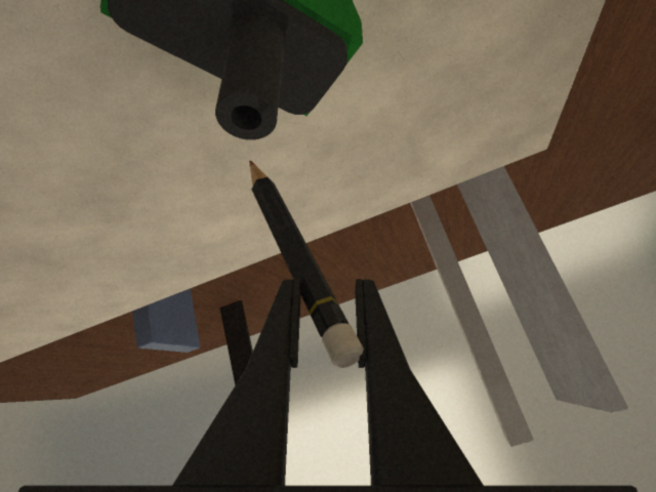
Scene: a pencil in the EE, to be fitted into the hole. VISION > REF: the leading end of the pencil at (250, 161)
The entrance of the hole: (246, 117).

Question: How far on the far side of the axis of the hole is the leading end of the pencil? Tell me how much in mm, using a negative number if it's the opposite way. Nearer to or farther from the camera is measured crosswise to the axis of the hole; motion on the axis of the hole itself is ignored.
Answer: 10.0
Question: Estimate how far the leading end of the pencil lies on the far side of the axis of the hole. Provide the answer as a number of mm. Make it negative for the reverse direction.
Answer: 10.0
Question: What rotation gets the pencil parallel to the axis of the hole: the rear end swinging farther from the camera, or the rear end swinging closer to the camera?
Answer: farther
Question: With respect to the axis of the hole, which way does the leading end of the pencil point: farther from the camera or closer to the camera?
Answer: farther
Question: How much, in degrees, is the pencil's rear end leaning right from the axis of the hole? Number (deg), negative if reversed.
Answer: 19
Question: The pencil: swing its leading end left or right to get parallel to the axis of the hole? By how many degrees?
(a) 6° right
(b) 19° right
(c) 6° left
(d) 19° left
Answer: b
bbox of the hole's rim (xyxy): [230, 105, 261, 129]
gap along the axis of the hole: 10.6 mm
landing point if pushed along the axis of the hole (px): (253, 140)
